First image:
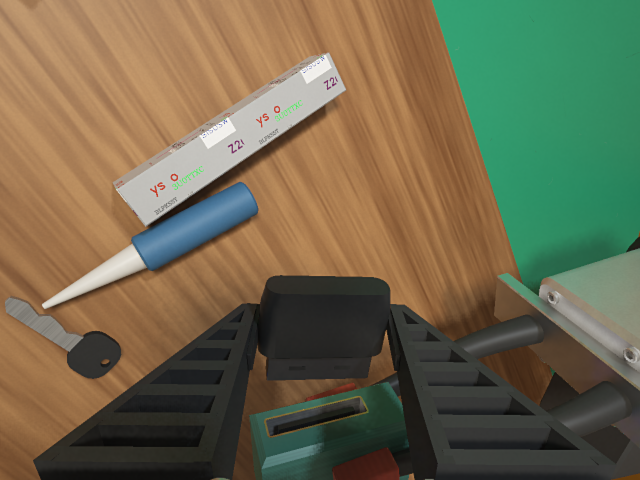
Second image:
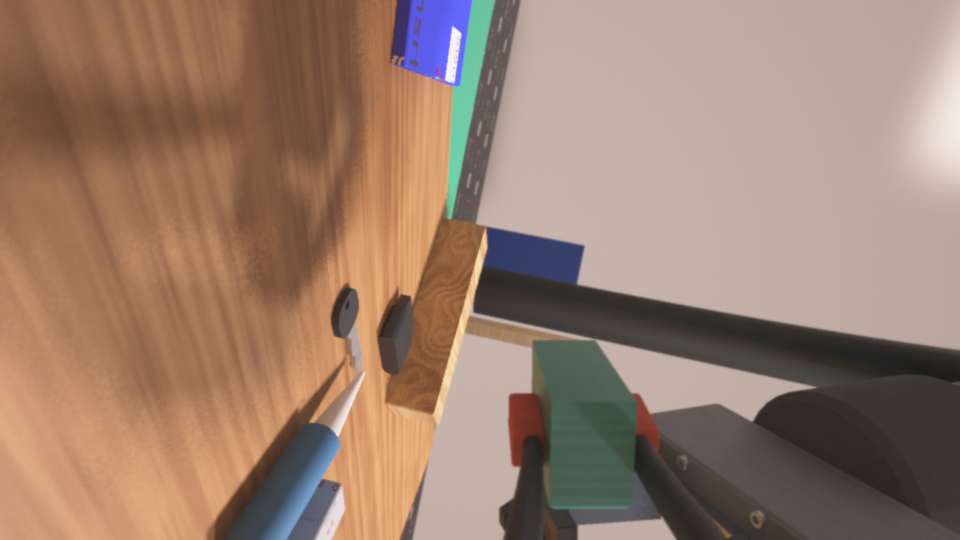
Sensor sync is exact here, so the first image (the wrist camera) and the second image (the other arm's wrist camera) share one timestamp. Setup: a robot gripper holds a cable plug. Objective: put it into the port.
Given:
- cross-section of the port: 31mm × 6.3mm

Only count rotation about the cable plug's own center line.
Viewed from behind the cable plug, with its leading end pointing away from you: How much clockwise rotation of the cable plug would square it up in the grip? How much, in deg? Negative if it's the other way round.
9

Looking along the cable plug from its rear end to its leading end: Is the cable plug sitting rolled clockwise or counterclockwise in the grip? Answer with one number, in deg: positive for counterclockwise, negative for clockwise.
9

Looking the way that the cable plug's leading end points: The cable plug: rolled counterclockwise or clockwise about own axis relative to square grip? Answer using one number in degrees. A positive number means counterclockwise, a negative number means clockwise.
9

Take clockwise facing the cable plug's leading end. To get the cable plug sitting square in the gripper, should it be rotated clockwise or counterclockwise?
counterclockwise

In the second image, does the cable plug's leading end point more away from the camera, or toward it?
toward
